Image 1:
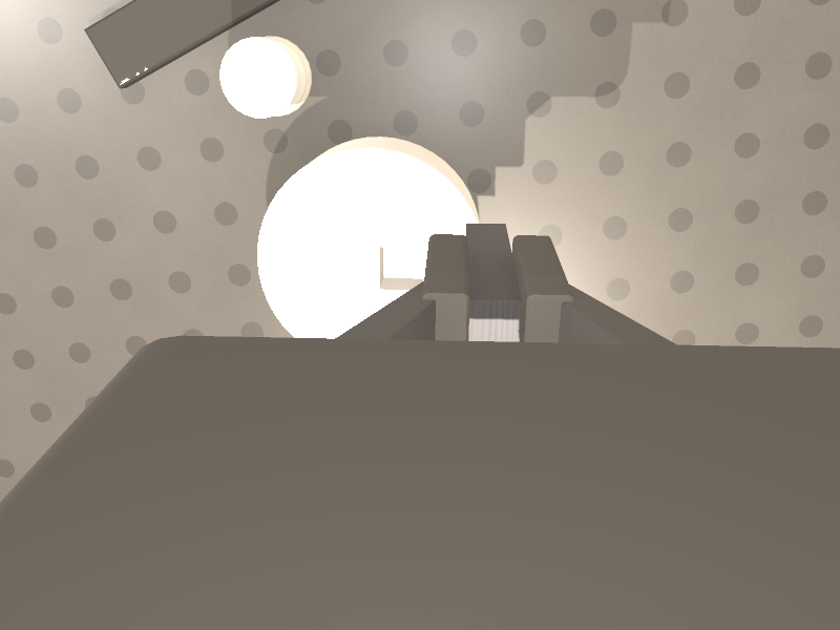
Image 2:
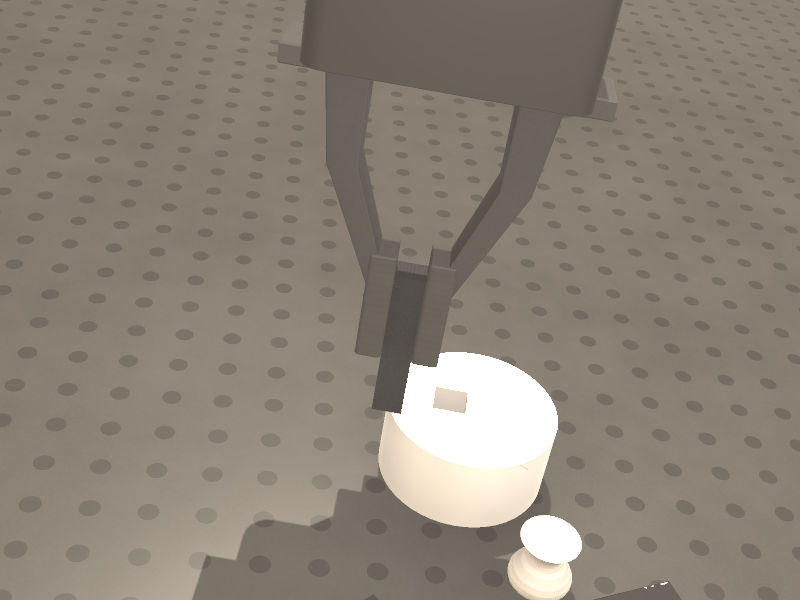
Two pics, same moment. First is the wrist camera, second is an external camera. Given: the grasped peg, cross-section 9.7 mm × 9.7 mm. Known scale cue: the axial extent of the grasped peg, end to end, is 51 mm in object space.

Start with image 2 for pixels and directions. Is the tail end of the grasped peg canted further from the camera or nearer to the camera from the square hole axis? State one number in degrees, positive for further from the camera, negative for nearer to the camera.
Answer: 4.0

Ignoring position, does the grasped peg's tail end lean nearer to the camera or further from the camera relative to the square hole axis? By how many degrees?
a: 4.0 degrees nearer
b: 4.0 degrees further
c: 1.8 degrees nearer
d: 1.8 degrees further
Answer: b

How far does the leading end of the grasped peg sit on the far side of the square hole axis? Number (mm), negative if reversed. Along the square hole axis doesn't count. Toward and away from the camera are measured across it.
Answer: -8.1

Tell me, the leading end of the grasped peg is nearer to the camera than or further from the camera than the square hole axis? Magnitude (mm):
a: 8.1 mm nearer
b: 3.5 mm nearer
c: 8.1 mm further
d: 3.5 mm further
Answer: a
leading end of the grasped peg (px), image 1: [485, 242]
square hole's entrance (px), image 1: [401, 269]
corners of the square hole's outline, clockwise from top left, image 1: [380, 246], [424, 248], [423, 291], [379, 289]
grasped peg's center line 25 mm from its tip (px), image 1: [489, 277]
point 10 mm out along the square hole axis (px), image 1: [399, 280]
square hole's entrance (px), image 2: [450, 400]
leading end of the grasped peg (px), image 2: [387, 402]
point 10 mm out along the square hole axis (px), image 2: [455, 377]
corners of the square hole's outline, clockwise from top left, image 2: [435, 386], [467, 392], [465, 413], [432, 407]
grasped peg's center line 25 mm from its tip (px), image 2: [399, 340]
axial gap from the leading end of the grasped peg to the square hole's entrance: 0.5 mm
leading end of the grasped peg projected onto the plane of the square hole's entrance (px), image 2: [387, 403]
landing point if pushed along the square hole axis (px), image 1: [485, 242]
